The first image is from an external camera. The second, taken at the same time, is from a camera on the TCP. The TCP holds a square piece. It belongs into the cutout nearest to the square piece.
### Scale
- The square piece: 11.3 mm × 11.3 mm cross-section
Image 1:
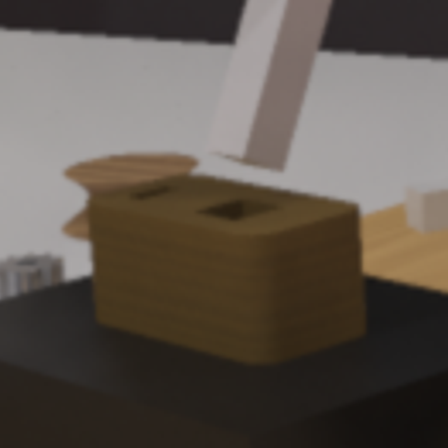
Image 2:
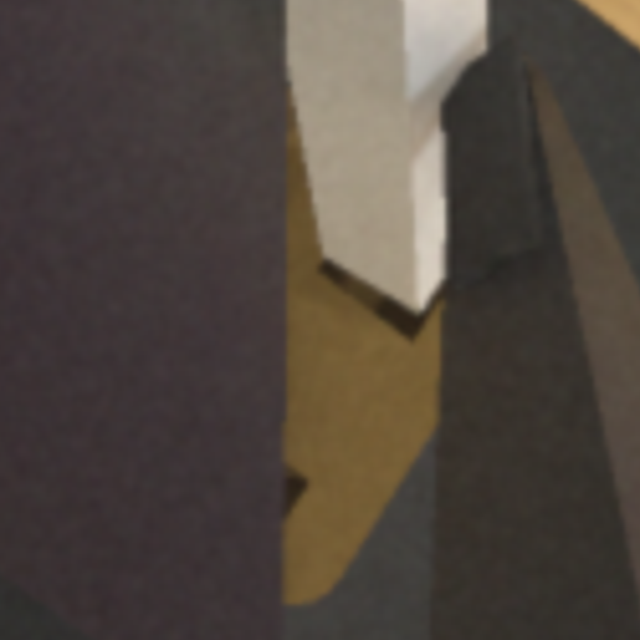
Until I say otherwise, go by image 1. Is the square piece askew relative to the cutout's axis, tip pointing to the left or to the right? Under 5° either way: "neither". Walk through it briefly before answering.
Tip at (244,161)
30 mm back along its center line: (285,13)
If it were straight, that would be at (234,9)
The difference has a component of 51.6 px to the right
At about 5.12 px/mm, that's 51.6 / 5.12 = 10.1 mm
Its rear end leans asin(10.1 / 30) = 20° that way, so its tip points to the left
So: Left
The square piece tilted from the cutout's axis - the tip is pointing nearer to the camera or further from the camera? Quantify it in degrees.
16° nearer
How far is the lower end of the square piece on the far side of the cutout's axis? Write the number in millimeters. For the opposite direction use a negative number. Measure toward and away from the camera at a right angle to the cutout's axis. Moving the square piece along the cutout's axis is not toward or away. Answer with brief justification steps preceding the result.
Image 1: tip at (244,161), cutout at (238,209)
Image 2: tip at (401,238), cutout at (397,257)
Let g be the gap along the axis, d the offset away from image 1's camera, and s the offset to the right in image 1
s ≈ 1.8 mm
In image 1 it looks 9.3 mm out along the axis: 0.97 g + 0.23 d = 9.3
In image 2 it looks 0.8 mm out along the axis: 0.34 g - 0.94 d - 0.02 s = 0.8
Solving: g = 9.0 mm, d = 2.4 mm
So: 2.4
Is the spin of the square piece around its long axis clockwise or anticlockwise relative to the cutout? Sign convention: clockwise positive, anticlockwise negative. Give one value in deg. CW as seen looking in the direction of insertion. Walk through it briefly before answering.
Across its tip, its midline runs from (223,154) to (264,168)
Matched to the cutout, that would run from (223,154) to (264,168)
So it's rolled about 0°
So: 0
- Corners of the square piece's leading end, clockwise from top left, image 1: (205,150), (242,158), (283,172), (245,164)
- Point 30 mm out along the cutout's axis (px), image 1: (228,58)
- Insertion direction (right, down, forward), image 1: [0.08, 0.95, 0.29]
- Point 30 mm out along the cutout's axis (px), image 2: (507,232)
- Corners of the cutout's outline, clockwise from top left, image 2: (383,172), (476,244), (412,343), (316,270)
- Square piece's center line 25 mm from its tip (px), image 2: (394,141)
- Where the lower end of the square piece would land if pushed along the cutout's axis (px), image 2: (373,245)
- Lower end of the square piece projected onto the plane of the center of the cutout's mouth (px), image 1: (247,206)
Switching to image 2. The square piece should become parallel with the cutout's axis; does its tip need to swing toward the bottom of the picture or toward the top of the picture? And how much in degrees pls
19° up
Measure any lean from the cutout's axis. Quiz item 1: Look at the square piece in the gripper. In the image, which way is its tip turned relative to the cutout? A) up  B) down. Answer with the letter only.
B
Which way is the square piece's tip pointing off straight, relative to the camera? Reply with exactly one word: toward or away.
away
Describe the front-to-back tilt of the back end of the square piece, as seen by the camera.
Leaning toward the camera
